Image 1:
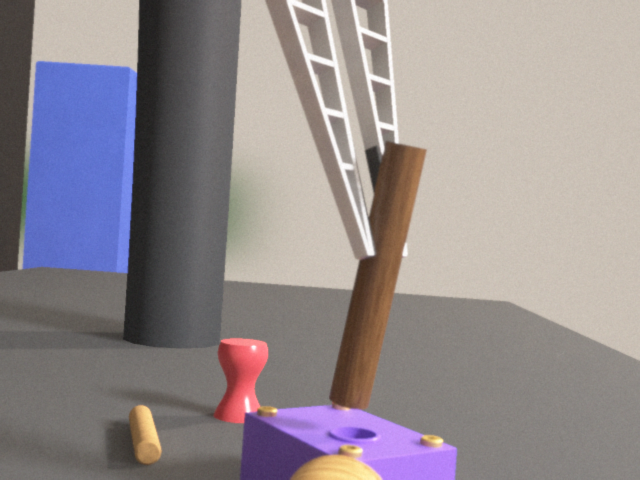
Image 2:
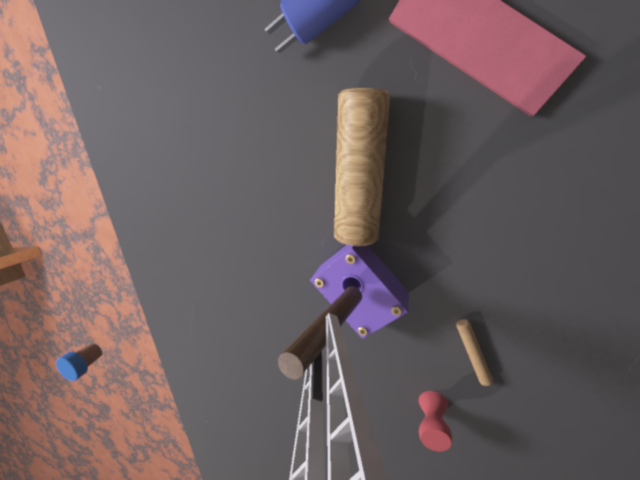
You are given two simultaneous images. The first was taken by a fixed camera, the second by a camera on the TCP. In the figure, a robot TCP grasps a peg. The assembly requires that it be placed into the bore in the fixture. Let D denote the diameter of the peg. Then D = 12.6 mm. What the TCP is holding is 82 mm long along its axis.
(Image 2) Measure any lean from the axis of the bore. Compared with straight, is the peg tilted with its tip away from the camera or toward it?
It's tilted with its tip away from the camera.
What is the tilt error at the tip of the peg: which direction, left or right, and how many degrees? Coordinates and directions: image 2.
Right, 10°
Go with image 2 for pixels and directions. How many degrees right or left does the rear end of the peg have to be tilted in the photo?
10° right.
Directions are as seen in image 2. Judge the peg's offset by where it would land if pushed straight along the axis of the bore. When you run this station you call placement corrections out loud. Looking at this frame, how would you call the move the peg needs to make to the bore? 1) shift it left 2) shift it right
1
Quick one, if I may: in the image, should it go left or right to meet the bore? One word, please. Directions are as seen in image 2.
left
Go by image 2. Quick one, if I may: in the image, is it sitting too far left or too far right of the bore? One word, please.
right
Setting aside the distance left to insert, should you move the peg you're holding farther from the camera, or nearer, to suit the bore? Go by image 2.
Nearer
